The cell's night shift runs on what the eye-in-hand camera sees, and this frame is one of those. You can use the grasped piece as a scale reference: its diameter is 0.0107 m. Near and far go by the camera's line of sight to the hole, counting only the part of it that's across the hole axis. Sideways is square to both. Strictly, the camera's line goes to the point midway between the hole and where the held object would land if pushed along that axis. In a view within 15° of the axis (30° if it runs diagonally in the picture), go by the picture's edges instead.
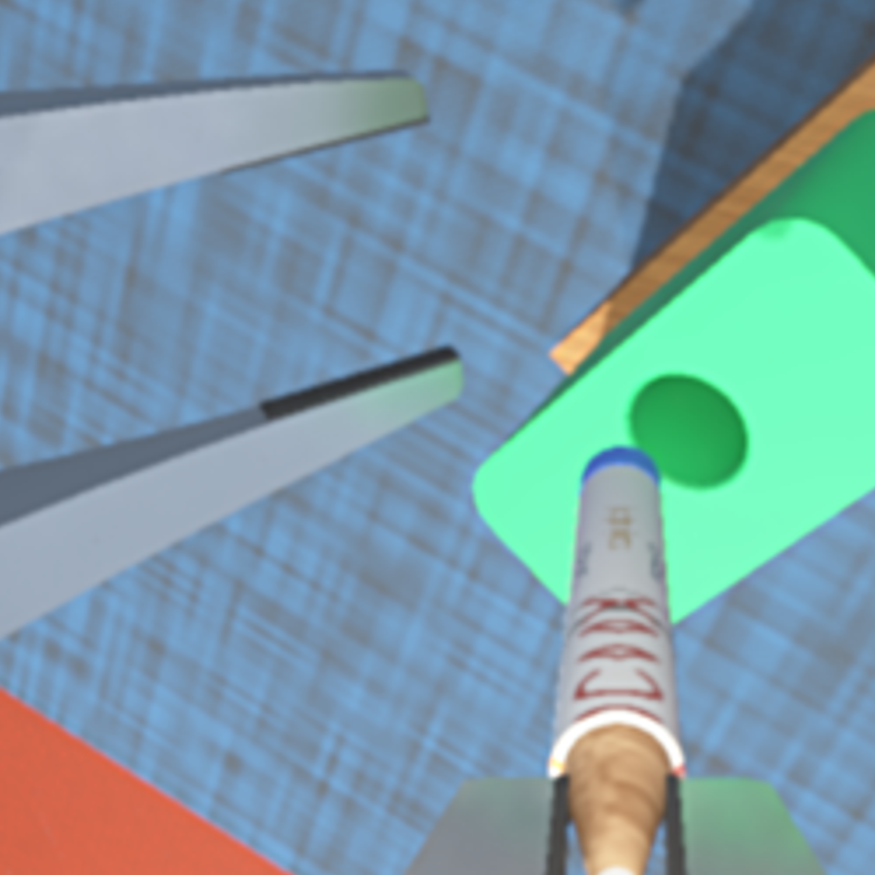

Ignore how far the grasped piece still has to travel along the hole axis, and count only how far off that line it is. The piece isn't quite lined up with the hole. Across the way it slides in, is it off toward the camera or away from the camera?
toward
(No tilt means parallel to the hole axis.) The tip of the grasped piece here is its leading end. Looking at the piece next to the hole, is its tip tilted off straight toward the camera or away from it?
Its tip is tilted off away from the camera.
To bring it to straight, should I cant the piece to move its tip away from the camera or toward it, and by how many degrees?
Tip toward the camera, 27°
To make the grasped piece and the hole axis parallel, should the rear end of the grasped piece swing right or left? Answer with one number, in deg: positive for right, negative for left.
-10
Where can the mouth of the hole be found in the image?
[686, 432]
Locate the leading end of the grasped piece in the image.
[620, 482]
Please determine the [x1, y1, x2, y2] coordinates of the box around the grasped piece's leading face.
[587, 450, 653, 514]
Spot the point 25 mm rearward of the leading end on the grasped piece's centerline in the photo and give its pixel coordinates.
[619, 543]
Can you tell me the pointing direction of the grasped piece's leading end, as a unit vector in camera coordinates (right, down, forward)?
[-0.02, -0.18, 0.98]
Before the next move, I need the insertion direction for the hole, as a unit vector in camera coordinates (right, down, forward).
[0.38, -0.43, 0.82]
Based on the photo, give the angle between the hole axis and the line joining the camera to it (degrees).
37
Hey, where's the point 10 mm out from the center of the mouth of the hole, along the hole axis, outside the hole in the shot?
[660, 467]
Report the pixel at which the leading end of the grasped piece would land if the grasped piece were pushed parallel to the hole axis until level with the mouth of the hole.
[687, 396]
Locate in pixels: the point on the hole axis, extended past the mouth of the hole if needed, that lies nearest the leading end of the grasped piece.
[620, 520]
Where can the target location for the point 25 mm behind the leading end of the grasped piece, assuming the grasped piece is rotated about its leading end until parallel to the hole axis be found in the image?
[535, 591]
